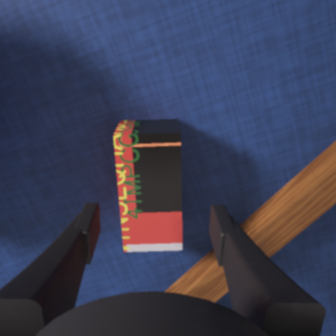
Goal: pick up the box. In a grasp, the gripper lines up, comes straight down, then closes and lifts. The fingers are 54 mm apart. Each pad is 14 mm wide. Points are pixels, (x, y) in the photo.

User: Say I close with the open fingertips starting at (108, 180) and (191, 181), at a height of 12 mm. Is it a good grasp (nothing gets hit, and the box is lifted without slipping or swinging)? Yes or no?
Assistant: Yes
